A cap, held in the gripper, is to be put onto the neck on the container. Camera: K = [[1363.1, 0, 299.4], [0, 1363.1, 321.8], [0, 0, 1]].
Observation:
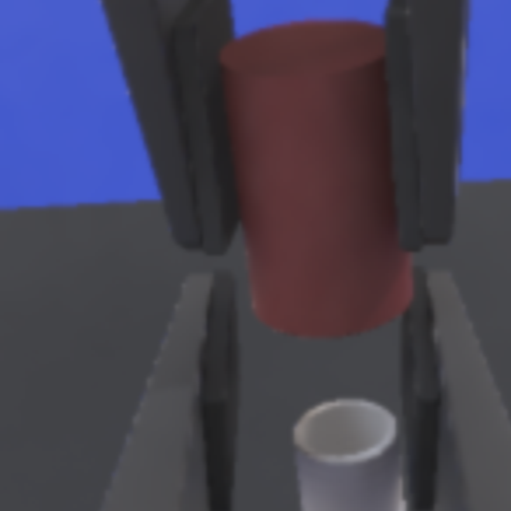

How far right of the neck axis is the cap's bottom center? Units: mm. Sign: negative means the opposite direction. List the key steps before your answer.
Bottom at [332, 298], neck at [345, 429]
Gap along the axis ≈ 17.1 mm
Pushed straight on, it lands at [345, 425]
Its miss has a component of 1.1 px right
Scale that way ≈ 8.7 px/mm
Offset = 1.1 / 8.7 = 0.1 mm
So: 0.1
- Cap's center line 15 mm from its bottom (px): [320, 171]
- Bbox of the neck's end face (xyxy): [292, 399, 397, 461]
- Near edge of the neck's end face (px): [348, 461]
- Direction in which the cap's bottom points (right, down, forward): [0.10, 0.87, 0.49]
